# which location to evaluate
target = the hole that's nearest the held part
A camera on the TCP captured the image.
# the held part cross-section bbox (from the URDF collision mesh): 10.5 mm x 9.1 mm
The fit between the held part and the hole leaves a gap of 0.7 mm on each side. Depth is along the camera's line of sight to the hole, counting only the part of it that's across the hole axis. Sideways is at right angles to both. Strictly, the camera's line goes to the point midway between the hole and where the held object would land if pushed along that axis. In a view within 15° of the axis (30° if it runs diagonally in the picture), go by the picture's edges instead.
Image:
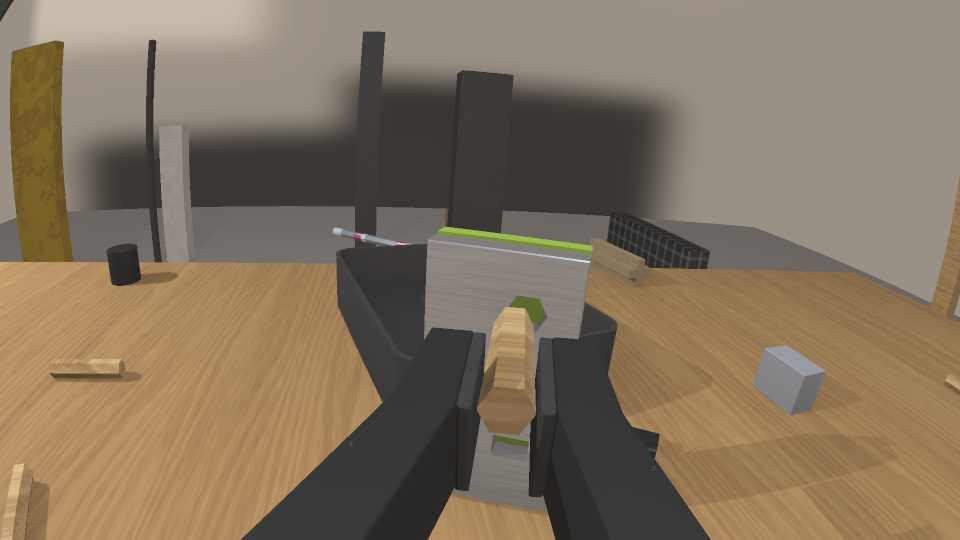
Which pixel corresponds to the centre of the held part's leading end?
(513, 324)

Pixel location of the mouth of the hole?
(526, 314)

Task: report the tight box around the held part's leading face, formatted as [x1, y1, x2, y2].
[495, 307, 532, 340]

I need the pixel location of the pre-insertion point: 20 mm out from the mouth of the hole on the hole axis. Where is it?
(513, 345)

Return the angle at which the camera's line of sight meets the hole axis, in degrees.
23°

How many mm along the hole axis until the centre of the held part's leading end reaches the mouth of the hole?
7.0 mm

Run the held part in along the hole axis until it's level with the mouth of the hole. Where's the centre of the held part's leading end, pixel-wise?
(518, 314)

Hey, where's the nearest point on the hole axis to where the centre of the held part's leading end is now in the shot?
(522, 324)

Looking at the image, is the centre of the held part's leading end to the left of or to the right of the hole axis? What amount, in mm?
left, 2.0 mm

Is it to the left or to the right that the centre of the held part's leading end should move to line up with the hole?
right

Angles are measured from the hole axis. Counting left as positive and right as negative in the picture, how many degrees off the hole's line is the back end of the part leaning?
-6°

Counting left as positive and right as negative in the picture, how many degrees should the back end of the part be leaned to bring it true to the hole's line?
6°

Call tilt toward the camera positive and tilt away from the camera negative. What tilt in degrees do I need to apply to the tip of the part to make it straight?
+7°

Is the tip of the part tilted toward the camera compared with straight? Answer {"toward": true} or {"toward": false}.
{"toward": false}

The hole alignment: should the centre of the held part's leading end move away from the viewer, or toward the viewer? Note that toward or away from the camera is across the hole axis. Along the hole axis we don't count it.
toward

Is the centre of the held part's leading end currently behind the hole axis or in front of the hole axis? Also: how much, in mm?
behind, 0.9 mm

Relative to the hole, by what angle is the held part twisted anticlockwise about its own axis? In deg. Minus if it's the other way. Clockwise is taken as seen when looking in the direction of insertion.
1
